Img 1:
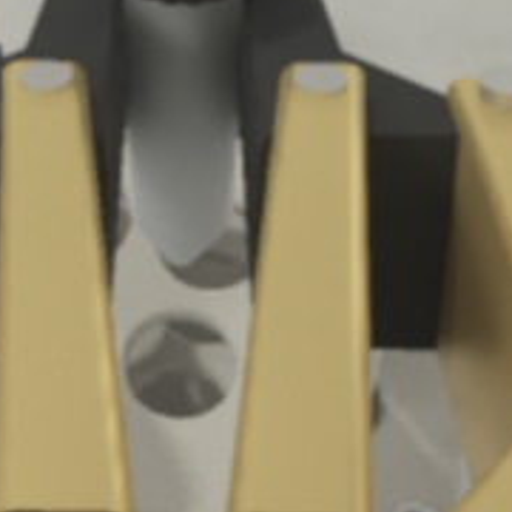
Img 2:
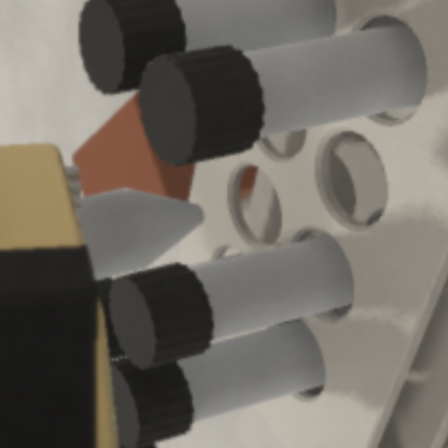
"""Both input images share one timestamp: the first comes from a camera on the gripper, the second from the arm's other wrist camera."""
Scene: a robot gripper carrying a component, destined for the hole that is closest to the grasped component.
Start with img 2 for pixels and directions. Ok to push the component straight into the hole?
Yes. It's lined up and straight, so slide it straight in.
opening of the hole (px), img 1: (180, 363)
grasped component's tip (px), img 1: (180, 255)
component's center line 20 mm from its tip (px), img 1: (181, 162)
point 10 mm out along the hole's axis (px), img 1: (180, 327)
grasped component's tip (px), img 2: (198, 214)
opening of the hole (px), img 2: (349, 179)
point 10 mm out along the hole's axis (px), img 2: (297, 191)
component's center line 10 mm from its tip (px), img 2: (141, 226)
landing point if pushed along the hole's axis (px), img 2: (349, 179)
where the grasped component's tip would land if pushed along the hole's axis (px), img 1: (180, 362)
